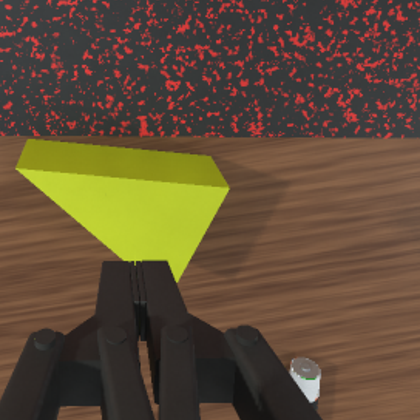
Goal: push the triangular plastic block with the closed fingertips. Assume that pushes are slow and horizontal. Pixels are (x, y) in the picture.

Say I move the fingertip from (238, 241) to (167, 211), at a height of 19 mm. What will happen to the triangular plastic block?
It slides along with almost no turn.
